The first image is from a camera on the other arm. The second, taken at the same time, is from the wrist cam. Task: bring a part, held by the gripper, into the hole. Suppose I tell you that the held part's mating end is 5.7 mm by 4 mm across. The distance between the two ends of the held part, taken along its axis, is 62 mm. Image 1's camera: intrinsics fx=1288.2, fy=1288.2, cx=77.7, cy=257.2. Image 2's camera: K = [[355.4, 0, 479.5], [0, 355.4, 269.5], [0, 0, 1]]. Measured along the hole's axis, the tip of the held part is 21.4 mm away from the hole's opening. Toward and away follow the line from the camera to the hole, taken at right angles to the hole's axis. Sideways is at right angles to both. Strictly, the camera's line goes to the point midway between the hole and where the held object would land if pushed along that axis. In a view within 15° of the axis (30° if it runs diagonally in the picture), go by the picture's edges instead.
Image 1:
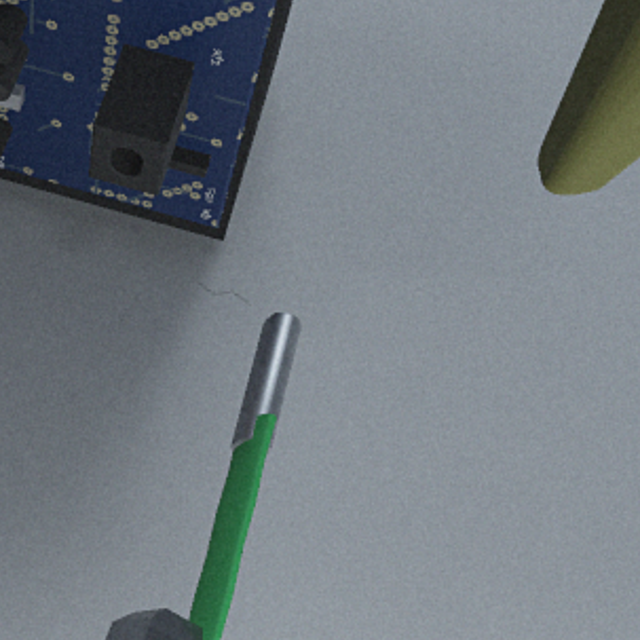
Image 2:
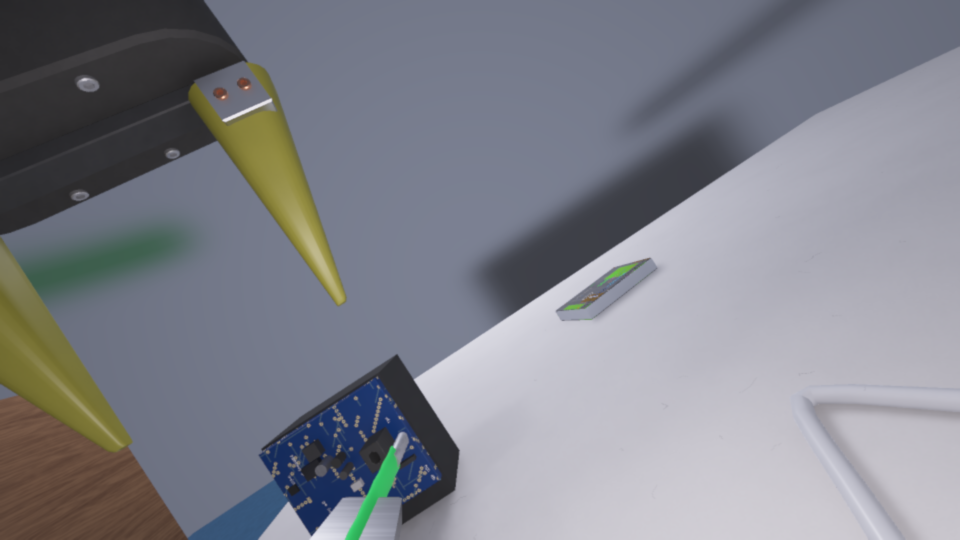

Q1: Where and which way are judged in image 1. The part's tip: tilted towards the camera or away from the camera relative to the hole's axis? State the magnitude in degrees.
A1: 0°
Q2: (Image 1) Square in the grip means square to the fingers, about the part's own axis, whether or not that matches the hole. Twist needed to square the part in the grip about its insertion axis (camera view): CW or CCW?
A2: CW
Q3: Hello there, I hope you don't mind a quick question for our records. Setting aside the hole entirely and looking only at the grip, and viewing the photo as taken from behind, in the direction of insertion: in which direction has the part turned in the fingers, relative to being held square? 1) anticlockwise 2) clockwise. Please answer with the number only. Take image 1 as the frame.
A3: 1
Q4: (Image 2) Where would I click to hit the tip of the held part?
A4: (403, 438)
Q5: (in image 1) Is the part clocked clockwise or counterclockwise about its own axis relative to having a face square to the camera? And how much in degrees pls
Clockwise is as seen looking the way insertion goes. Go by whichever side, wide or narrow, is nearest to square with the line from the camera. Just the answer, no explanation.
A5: clockwise, 20°
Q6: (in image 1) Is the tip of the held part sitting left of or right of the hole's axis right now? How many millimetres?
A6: right, 25.3 mm
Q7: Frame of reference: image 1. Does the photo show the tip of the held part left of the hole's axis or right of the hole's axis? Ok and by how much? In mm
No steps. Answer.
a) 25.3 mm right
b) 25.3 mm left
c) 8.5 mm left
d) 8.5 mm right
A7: a
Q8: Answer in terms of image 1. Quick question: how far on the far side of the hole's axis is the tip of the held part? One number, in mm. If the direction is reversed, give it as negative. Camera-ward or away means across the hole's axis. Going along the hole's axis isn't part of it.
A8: -7.1
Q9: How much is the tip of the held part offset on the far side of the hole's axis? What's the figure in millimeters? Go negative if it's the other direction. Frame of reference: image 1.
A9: -7.1
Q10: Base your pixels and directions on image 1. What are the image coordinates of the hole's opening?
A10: (125, 162)
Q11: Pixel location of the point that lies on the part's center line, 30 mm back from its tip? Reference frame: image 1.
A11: (224, 550)
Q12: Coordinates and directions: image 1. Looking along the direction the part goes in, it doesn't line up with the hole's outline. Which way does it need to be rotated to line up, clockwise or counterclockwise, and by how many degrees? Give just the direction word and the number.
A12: counterclockwise 17
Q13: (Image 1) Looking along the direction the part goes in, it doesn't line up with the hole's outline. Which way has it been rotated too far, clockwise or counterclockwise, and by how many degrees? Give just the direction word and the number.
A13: clockwise 17
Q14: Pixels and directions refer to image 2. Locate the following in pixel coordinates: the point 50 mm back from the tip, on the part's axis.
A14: (362, 528)
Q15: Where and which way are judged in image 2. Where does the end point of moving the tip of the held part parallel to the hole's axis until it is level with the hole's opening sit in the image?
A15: (413, 416)
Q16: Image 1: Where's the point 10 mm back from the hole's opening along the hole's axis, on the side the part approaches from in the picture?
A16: (105, 220)
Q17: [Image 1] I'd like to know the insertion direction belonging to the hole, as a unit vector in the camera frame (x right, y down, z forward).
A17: [0.29, -0.80, 0.52]
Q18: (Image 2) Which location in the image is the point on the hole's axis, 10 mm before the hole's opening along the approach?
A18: (367, 469)
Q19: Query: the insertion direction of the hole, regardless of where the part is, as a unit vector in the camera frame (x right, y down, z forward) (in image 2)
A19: [0.00, 0.00, 1.00]
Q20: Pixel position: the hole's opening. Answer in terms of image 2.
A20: (374, 457)
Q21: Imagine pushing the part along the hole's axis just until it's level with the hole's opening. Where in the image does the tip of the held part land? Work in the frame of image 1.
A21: (317, 187)
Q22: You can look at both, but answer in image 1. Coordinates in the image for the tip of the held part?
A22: (282, 323)
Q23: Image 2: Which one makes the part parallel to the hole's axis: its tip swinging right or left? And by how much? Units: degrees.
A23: 0°
